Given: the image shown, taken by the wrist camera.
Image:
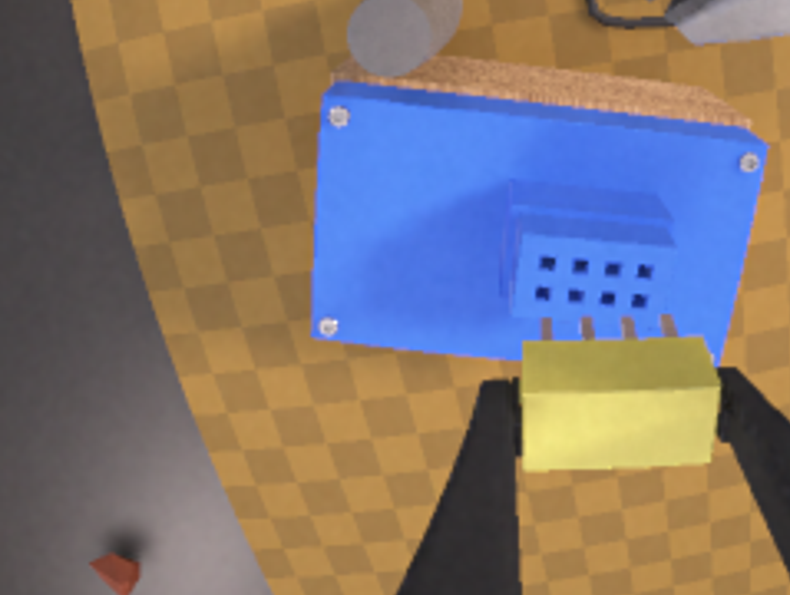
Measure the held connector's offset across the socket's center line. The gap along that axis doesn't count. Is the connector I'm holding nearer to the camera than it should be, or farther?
It's nearer than it should be.
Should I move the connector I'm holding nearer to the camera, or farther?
I should move it farther.
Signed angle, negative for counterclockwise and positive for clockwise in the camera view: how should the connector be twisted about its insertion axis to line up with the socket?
8.1°
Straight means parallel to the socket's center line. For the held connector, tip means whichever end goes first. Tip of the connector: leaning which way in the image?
Right
